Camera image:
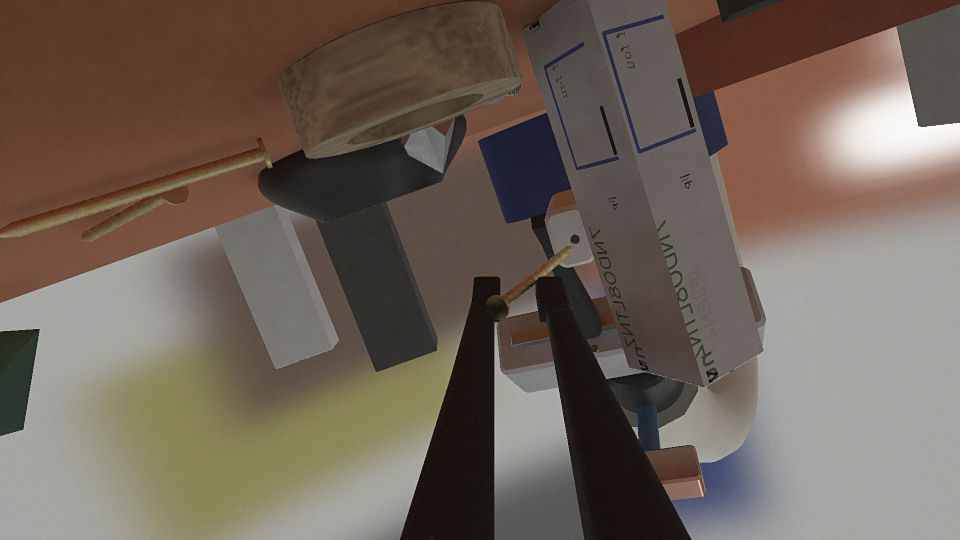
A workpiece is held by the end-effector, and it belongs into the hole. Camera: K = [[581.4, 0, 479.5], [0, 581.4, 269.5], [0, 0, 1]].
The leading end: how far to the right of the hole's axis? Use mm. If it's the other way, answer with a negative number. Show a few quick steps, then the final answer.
Leading end at (573, 246), hole at (574, 239)
Gap along the axis ≈ 11.7 mm
Pushed straight in, it lands at (574, 236)
Its miss has a component of 0.7 px left
Scale that way ≈ 2.62 px/mm
Offset = 0.7 / 2.62 = 0.3 mm
Final answer: -0.3
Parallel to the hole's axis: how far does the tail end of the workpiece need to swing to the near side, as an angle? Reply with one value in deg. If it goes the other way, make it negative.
2
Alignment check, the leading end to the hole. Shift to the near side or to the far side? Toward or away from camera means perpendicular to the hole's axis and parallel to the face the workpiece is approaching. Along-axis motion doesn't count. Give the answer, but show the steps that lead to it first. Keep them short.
Leading end at (573, 246), hole at (574, 239)
Gap along the axis ≈ 11.7 mm
Pushed straight in, it lands at (574, 236)
Its miss has a component of 3.0 px to the near side
Scale that way ≈ 2.46 px/mm
Offset = 3.0 / 2.46 = 1.2 mm
Final answer: far side
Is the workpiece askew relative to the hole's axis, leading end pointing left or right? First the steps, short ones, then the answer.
Leading end at (573, 246)
50 mm back along its center line: (511, 296)
If it were straight, that would be at (565, 303)
The difference has a component of 54.9 px left
At about 3.41 px/mm, that's 54.9 / 3.41 = 16.1 mm
Its tail end leans asin(16.1 / 50) = 19° that way, so its leading end points right
Final answer: right
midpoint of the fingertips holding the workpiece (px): (517, 286)
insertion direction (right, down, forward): [0.19, -0.37, 0.91]
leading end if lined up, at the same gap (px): (573, 249)
